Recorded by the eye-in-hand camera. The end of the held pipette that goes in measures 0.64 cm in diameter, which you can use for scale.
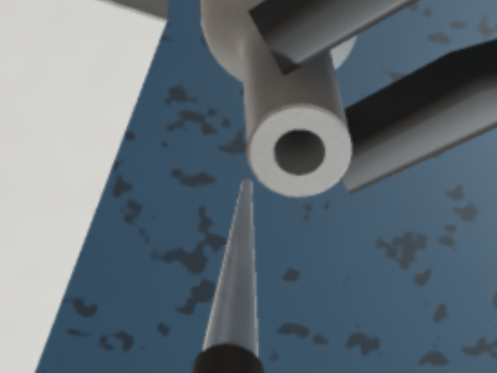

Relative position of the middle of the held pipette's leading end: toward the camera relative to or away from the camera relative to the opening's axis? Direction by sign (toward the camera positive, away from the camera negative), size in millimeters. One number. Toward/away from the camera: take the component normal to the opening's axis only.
-3.7

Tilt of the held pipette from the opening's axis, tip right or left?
right

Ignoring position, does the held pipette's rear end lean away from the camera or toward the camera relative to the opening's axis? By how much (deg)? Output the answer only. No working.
away, 5.9 degrees

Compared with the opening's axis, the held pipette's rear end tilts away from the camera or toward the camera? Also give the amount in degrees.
away, 5.9 degrees

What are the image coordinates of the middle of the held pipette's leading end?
(246, 182)

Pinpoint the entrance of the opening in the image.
(299, 152)

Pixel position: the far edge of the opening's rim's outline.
(301, 175)

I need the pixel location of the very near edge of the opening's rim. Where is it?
(297, 129)

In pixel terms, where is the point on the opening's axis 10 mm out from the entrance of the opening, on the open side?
(304, 190)

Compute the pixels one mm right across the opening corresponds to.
7.7

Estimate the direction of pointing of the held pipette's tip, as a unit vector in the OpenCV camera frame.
[0.12, -0.45, 0.88]

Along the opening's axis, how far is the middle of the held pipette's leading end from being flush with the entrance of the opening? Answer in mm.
0.2 mm

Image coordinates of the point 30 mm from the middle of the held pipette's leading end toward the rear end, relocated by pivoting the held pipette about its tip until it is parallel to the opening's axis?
(253, 319)

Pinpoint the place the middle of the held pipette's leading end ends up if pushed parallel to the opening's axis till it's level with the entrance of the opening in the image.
(246, 181)
